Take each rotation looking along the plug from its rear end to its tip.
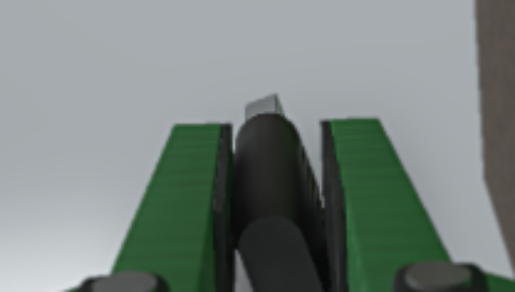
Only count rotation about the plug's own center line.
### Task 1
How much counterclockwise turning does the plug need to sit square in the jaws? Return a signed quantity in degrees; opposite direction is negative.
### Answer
-18
